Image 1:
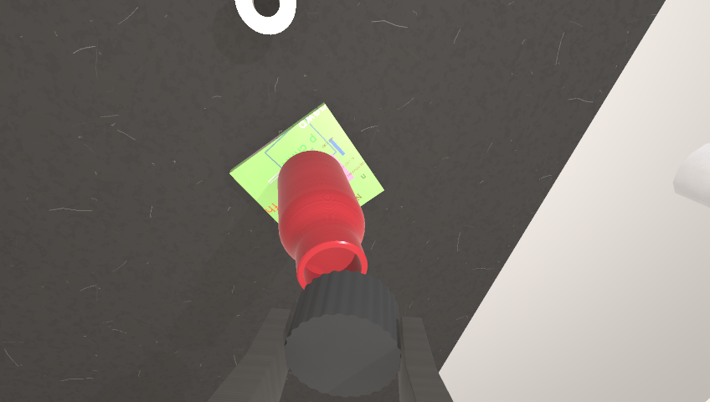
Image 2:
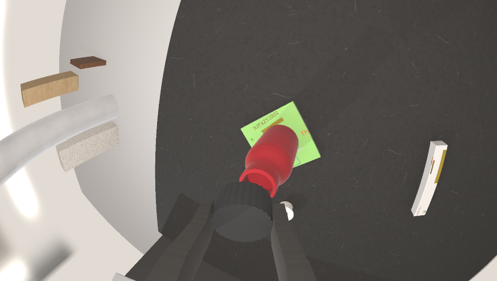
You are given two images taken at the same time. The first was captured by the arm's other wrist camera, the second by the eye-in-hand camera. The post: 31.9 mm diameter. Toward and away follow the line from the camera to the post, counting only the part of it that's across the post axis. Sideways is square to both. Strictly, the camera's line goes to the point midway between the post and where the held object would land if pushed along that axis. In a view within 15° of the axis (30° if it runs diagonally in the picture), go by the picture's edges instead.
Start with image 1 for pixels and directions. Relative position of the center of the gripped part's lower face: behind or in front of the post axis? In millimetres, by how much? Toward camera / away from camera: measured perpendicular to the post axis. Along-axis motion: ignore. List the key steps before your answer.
Image 1: leading end at (347, 310), post at (333, 271)
Image 2: leading end at (244, 202), post at (257, 186)
Let g be the gap along the axis, d the offset away from image 1's camera, and s the offset to the right in image 1
s ≈ 2.0 mm
In image 1 it looks 15.8 mm out along the axis: 0.65 g + 0.76 d - 0.01 s = 15.8
In image 2 it looks 14.3 mm out along the axis: 0.64 g - 0.67 d + 0.38 s = 14.3
Solving: g = 22.7 mm, d = 1.4 mm
Answer: Behind, 1.4 mm

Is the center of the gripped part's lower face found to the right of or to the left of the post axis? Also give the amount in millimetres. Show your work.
Leading end at (347, 310), post at (333, 271)
Gap along the axis ≈ 22.7 mm
Pushed straight on, it lands at (338, 272)
Its miss has a component of 4.6 px to the right
Scale that way ≈ 2.26 px/mm
Offset = 4.6 / 2.26 = 2.0 mm
Answer: Right, 2.0 mm

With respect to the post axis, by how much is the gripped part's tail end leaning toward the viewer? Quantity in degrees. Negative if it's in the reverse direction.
+6

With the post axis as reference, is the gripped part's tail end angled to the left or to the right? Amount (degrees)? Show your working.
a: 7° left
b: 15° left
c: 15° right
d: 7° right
Leading end at (347, 310)
20 mm back along its center line: (342, 354)
If it were straight, that would be at (359, 355)
The difference has a component of 15.9 px to the left
At about 3.03 px/mm, that's 15.9 / 3.03 = 5.2 mm
Its tail end leans asin(5.2 / 20) = 15° that way, so its leading end points to the right
Answer: b
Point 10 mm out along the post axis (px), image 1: (336, 287)
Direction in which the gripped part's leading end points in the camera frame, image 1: [0.07, -0.43, 0.90]
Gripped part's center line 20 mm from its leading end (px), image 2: (241, 223)
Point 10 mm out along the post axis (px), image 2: (253, 193)
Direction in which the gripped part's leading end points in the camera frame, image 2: [0.07, -0.43, 0.90]
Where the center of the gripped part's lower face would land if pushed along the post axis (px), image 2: (254, 184)

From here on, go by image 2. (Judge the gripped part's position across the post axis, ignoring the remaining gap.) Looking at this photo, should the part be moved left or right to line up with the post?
It should be moved right.

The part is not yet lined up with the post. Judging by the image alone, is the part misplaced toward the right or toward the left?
Toward the left
